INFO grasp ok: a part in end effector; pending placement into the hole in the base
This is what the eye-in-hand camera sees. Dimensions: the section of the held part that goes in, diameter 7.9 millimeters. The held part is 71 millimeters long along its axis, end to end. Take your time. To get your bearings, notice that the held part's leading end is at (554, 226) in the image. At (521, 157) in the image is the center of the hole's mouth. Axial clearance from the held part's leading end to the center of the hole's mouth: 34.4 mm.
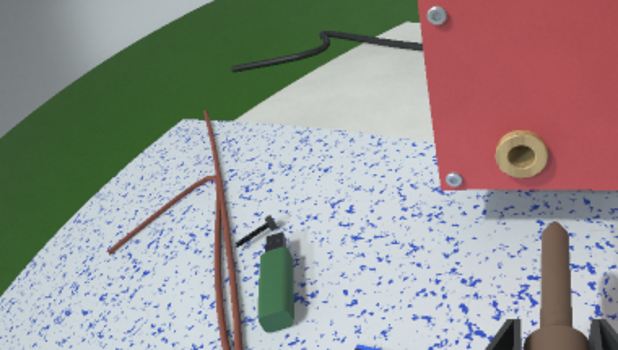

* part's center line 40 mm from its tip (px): (556, 329)
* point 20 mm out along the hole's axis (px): (521, 191)
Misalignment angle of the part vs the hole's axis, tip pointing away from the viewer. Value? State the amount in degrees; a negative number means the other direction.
3
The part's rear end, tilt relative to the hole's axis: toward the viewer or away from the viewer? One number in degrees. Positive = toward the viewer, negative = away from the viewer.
3
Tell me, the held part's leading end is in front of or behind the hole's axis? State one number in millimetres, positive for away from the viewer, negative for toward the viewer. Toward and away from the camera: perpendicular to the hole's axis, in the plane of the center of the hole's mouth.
2.4
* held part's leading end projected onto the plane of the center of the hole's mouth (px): (551, 162)
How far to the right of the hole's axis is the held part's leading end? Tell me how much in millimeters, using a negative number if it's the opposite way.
10.0
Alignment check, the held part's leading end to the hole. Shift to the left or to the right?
left
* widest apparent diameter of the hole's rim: 27 px
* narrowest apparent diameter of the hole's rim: 22 px
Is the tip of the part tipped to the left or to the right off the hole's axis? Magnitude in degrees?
right, 1°
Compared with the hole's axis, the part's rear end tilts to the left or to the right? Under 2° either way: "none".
none
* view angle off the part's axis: 37°
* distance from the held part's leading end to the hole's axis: 10.3 mm
